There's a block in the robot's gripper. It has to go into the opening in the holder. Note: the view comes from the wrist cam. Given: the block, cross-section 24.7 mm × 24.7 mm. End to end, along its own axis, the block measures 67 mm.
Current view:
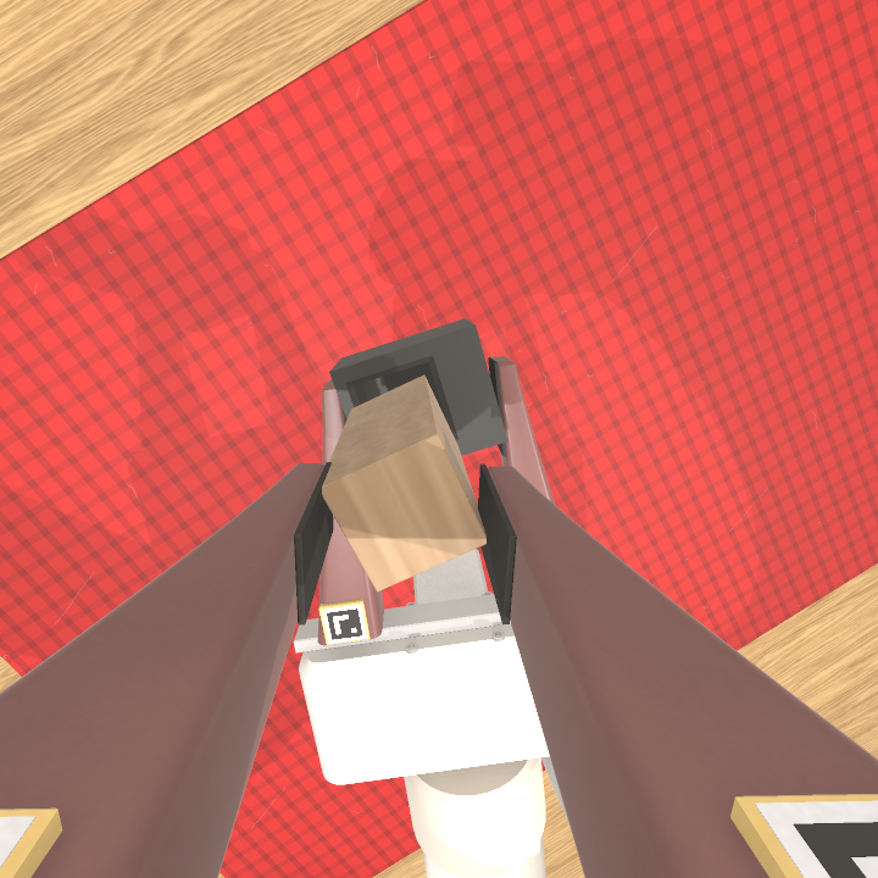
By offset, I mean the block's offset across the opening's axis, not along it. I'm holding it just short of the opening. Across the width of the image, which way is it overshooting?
To the right.
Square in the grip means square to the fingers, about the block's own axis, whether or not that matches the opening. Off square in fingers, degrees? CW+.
-27°
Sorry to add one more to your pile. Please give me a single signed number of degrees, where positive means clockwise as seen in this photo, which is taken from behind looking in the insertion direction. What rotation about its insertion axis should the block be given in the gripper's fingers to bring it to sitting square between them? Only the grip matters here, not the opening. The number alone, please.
27
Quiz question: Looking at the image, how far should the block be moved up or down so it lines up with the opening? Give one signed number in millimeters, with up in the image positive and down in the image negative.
+2.2 mm
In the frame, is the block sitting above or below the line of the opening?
Below
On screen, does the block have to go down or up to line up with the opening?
Up
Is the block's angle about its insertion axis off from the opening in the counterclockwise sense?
Yes.
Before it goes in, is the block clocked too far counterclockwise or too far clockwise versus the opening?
counterclockwise
